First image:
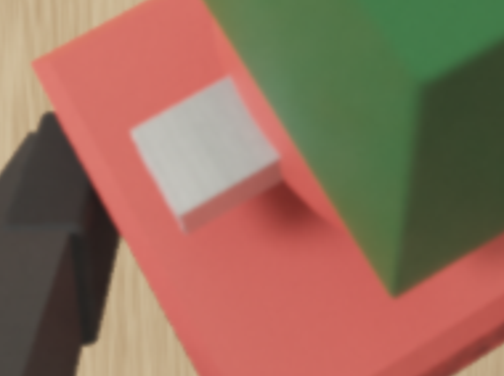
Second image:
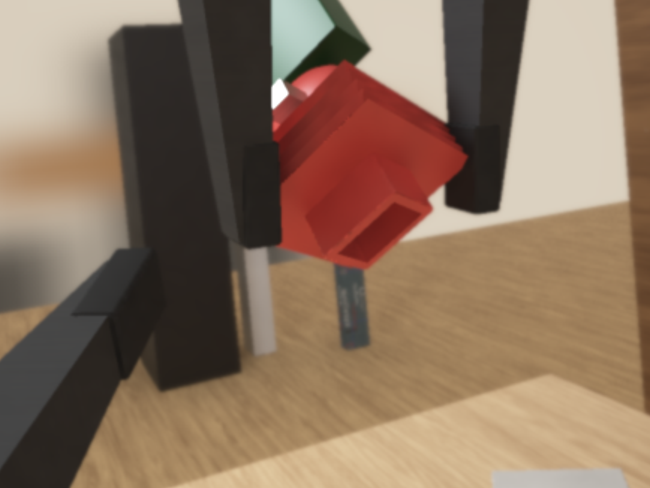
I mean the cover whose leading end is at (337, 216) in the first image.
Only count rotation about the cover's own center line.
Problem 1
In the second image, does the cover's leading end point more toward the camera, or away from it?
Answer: Toward
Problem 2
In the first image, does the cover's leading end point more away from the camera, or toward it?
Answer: Away
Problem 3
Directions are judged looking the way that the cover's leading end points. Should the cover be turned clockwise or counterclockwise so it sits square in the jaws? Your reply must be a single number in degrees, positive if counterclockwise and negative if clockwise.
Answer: -30
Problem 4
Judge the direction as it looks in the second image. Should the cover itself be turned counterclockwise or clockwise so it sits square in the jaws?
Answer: Counterclockwise
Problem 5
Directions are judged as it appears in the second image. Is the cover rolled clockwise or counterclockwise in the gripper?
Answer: Clockwise
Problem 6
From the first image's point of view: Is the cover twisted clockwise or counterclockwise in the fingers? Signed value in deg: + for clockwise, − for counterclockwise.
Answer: -30
